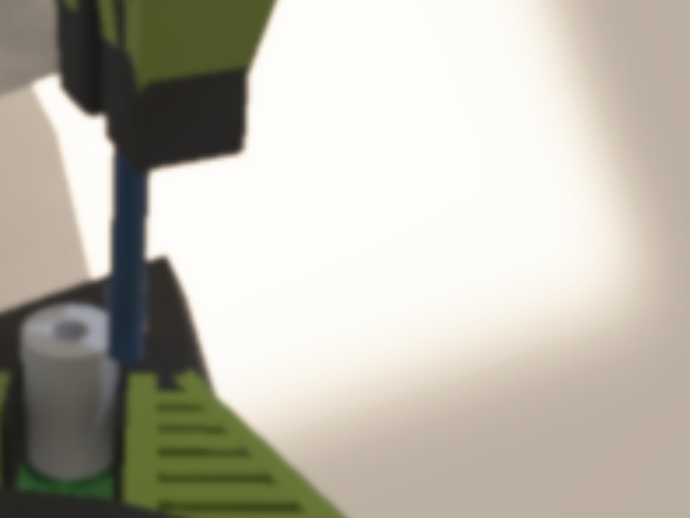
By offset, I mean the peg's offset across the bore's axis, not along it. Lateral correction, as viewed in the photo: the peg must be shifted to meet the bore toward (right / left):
Left

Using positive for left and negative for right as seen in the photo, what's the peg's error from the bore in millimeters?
-7 mm

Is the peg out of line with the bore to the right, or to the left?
right

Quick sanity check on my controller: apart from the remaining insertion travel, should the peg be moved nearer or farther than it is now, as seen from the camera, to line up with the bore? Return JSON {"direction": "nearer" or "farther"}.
{"direction": "farther"}

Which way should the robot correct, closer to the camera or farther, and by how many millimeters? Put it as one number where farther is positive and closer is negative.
+8 mm
